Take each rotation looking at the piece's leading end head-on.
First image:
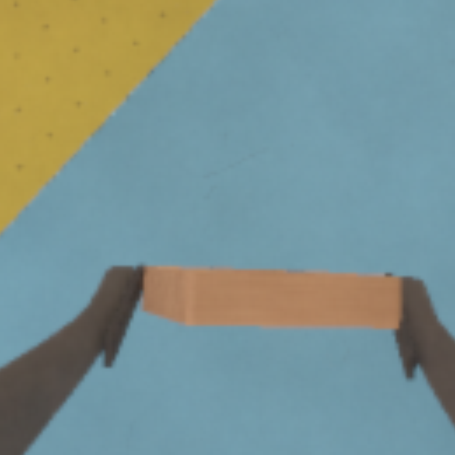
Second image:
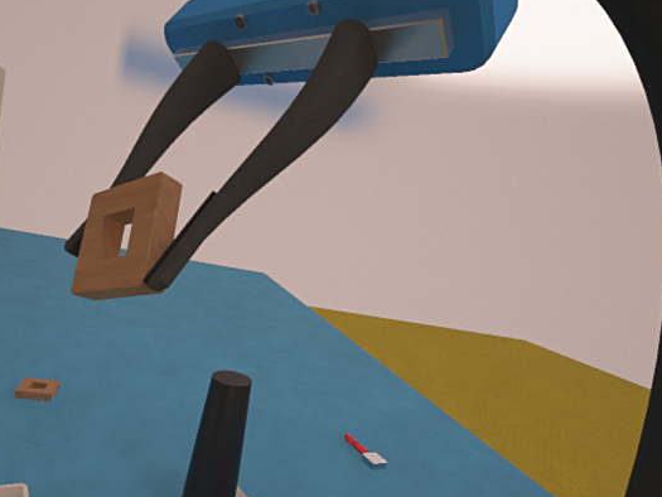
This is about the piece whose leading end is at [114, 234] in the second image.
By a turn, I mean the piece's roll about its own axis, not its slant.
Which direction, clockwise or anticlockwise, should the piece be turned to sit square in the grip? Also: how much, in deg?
Clockwise, 19°
